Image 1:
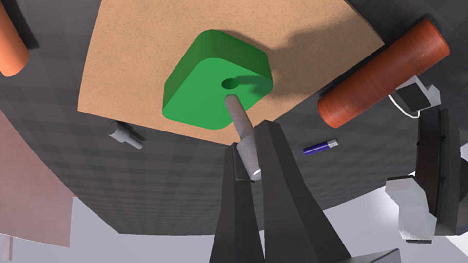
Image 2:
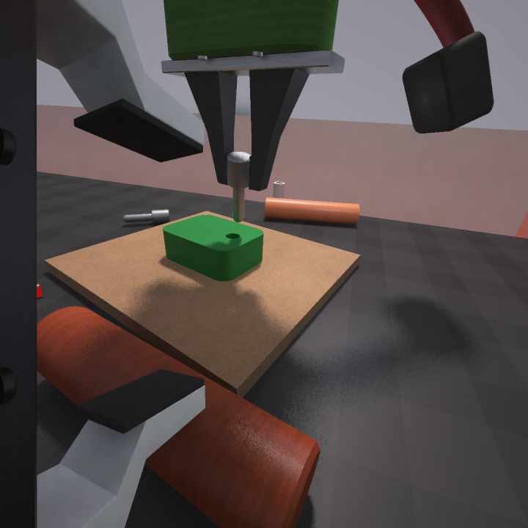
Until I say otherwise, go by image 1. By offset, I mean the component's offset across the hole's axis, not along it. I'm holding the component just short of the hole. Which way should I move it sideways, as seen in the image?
Right.
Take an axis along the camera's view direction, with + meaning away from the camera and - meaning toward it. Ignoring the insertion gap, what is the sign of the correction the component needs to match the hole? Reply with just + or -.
+
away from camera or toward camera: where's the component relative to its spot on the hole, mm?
toward camera, 3.8 mm
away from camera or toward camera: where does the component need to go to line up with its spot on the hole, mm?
away from camera, 3.8 mm
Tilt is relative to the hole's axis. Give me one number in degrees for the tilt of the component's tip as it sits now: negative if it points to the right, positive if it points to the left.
+16°
